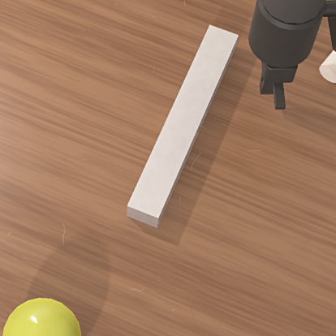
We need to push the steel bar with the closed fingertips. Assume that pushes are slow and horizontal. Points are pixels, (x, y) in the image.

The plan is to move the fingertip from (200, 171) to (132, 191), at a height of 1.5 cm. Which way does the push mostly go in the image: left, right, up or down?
left

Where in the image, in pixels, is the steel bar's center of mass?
(184, 122)

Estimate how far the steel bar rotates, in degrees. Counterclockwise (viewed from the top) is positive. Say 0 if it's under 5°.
-17
